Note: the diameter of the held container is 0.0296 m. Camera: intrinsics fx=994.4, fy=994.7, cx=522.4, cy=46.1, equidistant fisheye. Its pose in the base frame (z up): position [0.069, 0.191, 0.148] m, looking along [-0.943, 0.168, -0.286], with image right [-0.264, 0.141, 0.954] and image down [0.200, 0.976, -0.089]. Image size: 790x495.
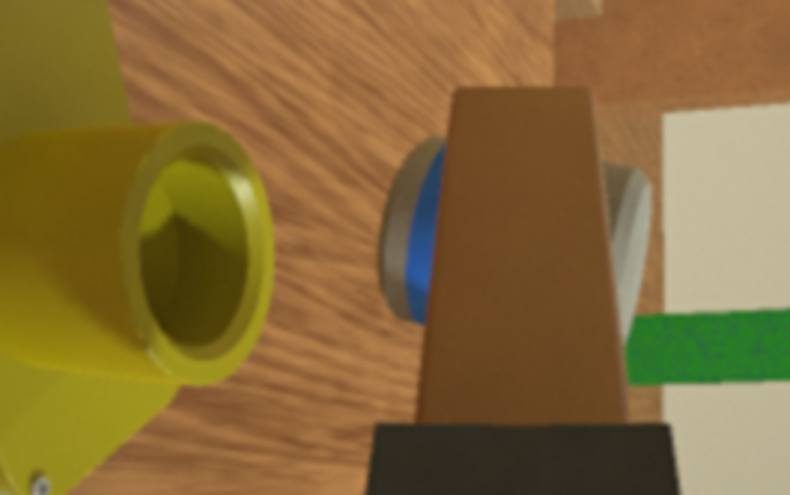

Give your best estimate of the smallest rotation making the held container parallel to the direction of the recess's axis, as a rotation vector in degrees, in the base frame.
[13, 0, 0]
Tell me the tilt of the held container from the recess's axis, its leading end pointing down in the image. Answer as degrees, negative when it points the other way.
-12
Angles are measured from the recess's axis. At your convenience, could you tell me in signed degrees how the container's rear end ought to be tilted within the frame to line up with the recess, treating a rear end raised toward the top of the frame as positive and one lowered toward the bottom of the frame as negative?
+12°
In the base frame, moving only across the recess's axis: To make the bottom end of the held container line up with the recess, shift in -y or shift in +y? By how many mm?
0 mm
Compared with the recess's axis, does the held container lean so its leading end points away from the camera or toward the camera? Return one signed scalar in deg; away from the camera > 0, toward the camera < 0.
-4
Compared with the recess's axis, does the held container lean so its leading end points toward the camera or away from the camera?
Toward
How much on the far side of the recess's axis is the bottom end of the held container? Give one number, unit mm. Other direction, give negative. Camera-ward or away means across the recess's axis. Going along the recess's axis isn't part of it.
10
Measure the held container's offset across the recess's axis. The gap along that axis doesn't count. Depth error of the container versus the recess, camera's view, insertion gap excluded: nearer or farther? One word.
farther
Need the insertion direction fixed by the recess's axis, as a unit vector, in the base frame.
[0.00, 0.00, -1.00]
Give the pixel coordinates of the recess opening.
(207, 253)
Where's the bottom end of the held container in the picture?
(409, 226)
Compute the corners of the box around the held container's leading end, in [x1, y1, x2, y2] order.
[377, 146, 438, 305]
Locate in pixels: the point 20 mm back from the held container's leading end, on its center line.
(532, 249)
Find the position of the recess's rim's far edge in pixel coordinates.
(258, 252)
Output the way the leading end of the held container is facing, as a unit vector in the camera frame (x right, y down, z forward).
[-0.96, -0.13, 0.25]
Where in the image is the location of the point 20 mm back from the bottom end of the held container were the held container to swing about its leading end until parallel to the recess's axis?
(532, 222)
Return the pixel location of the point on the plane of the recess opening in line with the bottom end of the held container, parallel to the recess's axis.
(239, 228)
